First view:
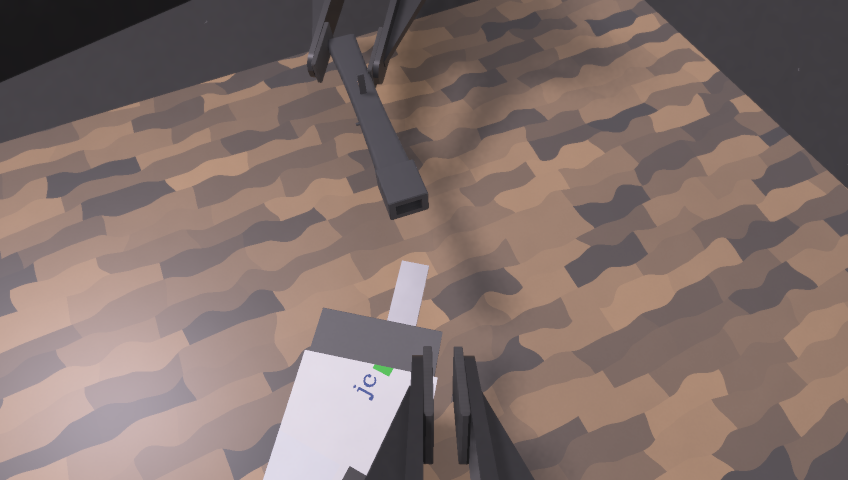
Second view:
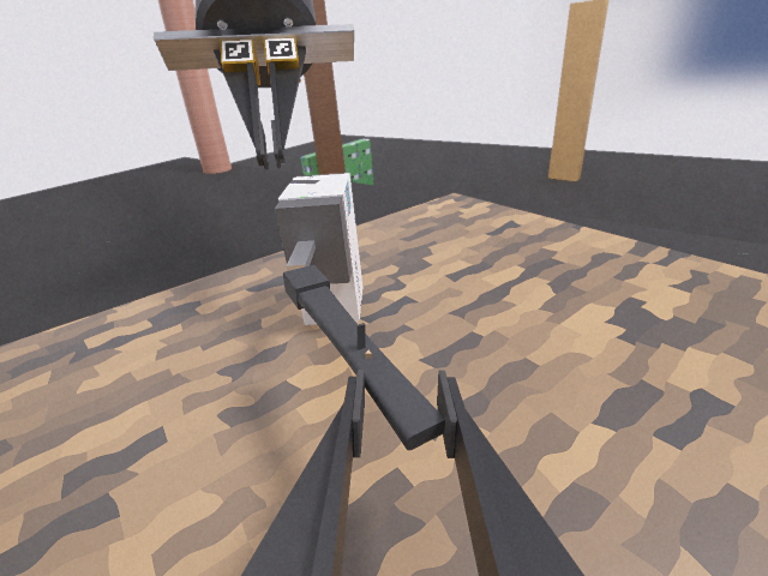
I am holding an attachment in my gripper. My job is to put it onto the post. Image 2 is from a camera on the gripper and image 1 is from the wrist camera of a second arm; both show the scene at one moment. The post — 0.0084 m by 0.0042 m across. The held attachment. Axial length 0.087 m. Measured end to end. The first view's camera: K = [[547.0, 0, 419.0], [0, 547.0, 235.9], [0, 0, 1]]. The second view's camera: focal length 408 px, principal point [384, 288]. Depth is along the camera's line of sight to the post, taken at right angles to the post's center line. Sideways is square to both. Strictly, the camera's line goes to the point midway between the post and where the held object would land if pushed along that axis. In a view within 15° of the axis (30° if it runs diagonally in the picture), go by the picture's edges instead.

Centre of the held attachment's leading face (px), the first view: [409, 207]
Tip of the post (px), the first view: [415, 266]
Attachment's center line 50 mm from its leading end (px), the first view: [366, 102]
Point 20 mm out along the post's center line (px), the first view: [427, 213]
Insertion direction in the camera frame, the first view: [-0.20, 0.84, -0.51]
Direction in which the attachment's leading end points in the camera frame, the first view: [0.32, 0.79, -0.53]
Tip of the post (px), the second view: [296, 269]
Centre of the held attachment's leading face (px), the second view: [299, 278]
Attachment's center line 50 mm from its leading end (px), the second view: [357, 348]
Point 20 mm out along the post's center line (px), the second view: [286, 292]
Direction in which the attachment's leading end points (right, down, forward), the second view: [-0.50, -0.45, 0.74]
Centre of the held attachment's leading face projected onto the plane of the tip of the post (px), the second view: [307, 258]
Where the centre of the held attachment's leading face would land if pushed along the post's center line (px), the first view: [397, 254]
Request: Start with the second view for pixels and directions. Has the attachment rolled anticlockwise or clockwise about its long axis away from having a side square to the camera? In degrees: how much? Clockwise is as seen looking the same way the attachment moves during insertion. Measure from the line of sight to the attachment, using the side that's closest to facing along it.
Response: Clockwise, 27.8 deg
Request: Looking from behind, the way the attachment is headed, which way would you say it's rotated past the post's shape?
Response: Clockwise.
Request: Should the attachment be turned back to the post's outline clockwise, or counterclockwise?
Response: counterclockwise
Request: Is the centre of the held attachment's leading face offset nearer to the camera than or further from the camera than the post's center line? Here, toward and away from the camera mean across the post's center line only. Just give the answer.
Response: Nearer
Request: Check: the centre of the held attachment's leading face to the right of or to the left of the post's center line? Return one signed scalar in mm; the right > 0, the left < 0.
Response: 2.6
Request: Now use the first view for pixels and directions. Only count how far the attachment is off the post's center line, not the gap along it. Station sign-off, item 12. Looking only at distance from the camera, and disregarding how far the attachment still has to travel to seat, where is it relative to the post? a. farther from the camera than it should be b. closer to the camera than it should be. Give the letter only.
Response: b
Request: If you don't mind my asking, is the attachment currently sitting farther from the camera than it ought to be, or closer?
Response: closer
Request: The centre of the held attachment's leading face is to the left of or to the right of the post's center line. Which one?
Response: Left
